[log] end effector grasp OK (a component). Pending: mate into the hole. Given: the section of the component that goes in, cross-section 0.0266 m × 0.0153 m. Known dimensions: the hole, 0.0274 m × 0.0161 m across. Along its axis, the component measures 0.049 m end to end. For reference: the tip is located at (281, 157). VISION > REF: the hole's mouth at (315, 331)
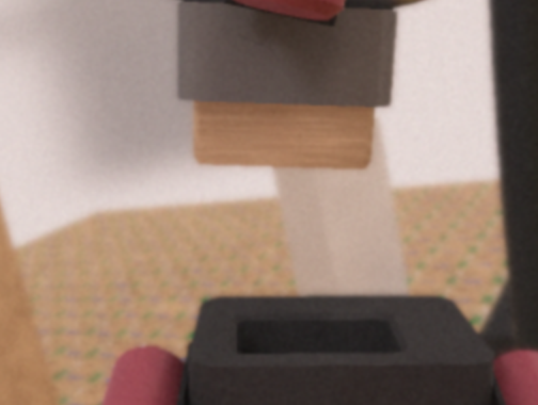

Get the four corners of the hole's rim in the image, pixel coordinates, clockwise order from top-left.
(237, 315), (387, 314), (404, 350), (234, 351)
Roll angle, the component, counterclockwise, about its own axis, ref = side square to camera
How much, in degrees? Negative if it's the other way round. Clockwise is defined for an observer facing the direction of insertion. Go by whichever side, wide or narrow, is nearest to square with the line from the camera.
2
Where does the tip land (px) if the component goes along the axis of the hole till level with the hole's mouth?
(280, 342)
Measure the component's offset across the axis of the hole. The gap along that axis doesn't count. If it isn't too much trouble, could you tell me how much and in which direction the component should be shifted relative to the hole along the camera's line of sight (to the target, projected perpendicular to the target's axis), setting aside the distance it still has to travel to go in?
5 mm away from the camera
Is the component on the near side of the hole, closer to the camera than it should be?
Yes
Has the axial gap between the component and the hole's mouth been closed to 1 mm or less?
no
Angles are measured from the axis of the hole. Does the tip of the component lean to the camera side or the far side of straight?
It leans to the far side, by 3°.
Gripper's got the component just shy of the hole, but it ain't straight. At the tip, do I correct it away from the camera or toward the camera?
Toward
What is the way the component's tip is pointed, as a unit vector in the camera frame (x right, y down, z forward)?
[-0.04, 0.97, 0.25]
